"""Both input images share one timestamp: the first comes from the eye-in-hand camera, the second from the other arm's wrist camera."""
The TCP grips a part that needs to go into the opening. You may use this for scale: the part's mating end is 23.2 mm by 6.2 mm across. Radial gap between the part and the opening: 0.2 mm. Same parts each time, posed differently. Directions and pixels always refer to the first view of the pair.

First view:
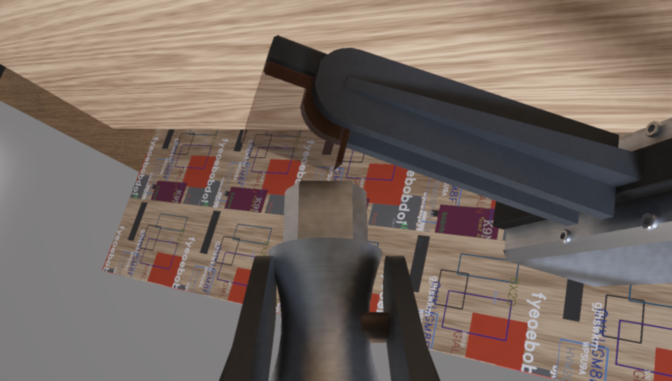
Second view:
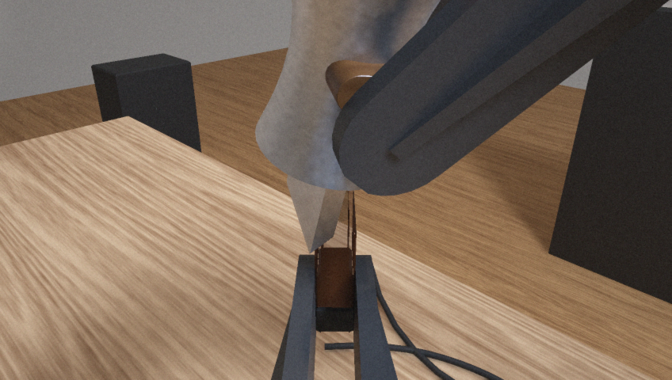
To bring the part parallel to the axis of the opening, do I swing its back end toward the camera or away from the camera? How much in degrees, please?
away, 9°
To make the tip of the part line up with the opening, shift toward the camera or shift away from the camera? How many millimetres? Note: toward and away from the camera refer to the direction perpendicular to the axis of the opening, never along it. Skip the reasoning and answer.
toward, 7 mm
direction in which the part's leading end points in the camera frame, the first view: [0.00, -0.91, 0.41]

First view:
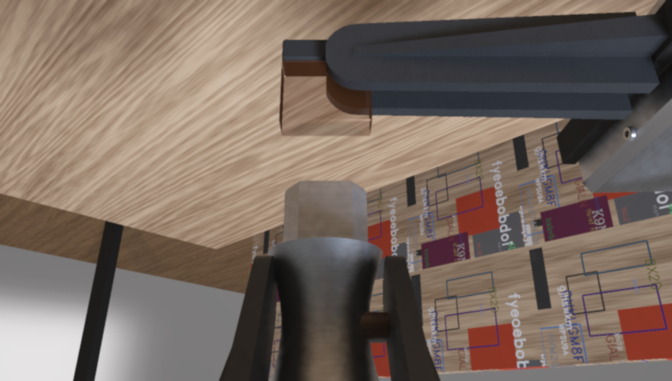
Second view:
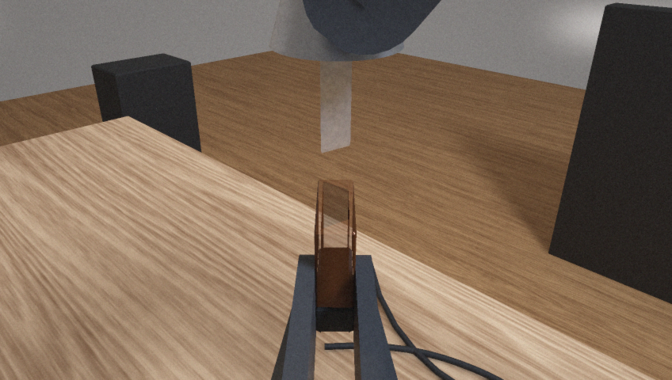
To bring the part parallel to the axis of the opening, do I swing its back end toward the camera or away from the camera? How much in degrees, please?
0°
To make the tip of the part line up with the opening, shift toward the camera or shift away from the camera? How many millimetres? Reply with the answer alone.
0 mm
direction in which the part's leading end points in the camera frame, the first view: [0.00, -0.91, 0.41]

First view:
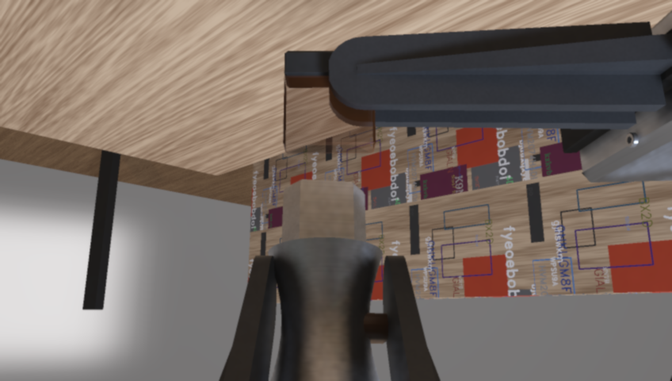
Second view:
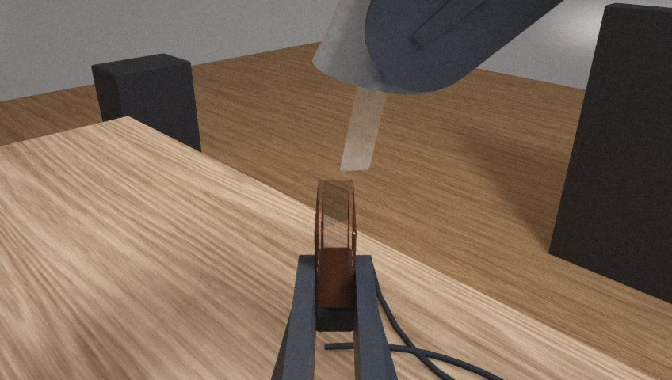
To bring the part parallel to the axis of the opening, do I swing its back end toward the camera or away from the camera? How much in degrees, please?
away, 10°
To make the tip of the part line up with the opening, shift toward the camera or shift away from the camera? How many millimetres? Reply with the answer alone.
away, 5 mm
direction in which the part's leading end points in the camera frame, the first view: [0.00, -0.91, 0.41]

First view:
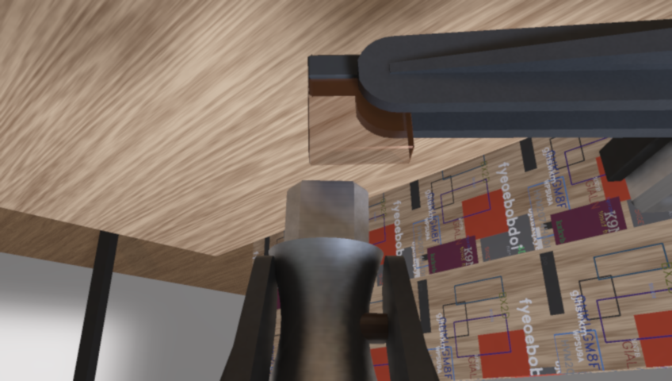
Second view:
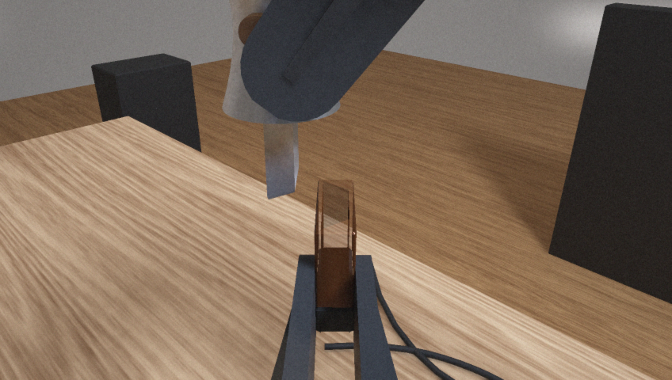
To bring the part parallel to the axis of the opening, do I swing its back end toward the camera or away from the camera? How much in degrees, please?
0°
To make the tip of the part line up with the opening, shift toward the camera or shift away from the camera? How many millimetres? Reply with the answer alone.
toward, 13 mm
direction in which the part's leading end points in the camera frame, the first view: [0.01, -0.91, 0.40]

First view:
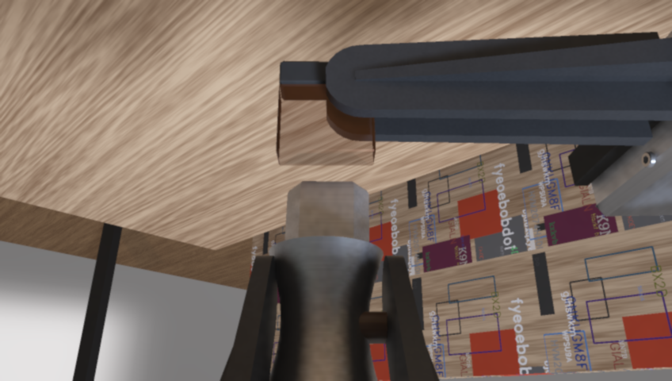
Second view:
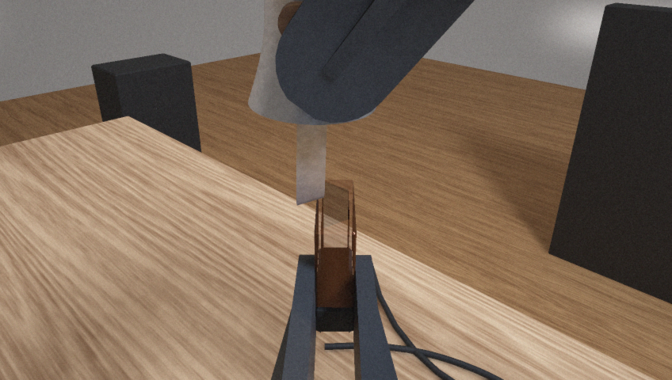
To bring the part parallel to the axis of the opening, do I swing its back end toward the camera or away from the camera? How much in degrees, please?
away, 2°
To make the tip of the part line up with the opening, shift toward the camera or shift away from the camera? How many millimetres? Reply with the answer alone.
toward, 6 mm
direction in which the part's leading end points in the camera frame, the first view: [0.01, -0.90, 0.43]

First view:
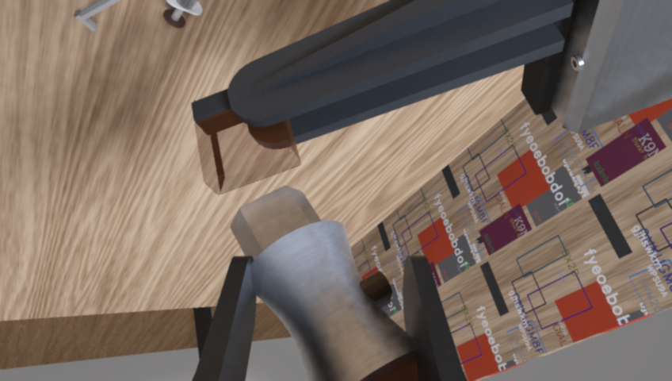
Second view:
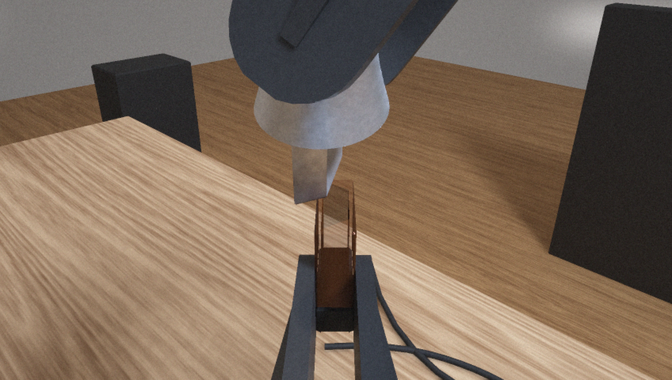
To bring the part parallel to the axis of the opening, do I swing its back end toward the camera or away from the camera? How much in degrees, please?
away, 5°
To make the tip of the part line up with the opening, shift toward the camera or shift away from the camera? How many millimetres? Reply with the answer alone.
toward, 3 mm
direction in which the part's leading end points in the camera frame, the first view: [-0.50, -0.72, 0.48]
